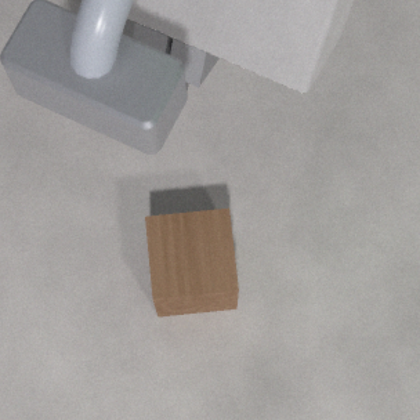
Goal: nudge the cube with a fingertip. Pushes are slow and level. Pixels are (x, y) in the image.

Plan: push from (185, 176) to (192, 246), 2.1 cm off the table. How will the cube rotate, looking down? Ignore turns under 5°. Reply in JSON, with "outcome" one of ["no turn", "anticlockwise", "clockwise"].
{"outcome": "no turn"}
